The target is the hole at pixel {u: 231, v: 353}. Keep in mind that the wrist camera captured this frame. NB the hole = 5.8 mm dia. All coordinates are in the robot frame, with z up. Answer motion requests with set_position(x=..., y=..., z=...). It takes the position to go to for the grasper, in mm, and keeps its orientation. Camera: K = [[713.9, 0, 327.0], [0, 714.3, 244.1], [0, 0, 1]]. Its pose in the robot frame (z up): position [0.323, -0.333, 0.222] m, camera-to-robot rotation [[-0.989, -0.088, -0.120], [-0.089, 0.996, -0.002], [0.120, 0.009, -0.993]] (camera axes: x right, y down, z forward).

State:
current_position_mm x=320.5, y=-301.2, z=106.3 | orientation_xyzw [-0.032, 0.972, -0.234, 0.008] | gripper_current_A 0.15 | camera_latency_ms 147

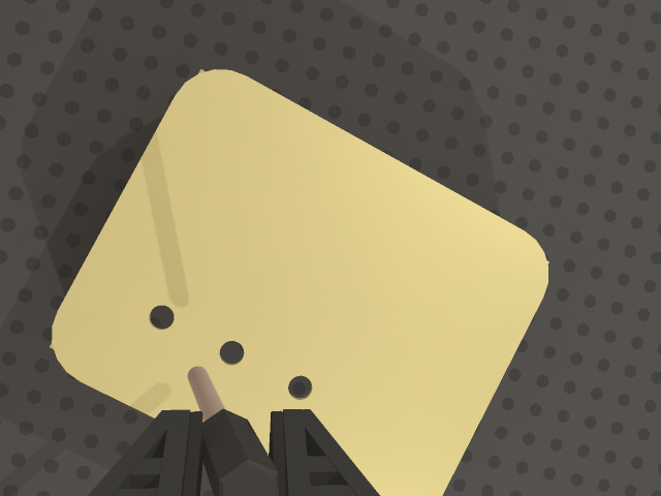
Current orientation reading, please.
[-0.032, 0.972, -0.234, 0.008]
